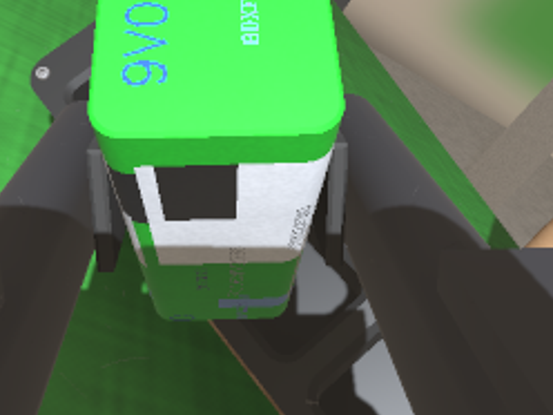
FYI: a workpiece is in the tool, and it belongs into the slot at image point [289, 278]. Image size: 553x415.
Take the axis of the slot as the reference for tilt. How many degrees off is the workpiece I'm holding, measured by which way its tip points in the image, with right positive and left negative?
-8°
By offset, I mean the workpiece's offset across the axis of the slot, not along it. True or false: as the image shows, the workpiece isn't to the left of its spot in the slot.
False
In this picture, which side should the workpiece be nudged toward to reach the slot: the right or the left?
It should be nudged toward the right.
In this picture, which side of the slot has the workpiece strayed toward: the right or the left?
It has strayed toward the left.
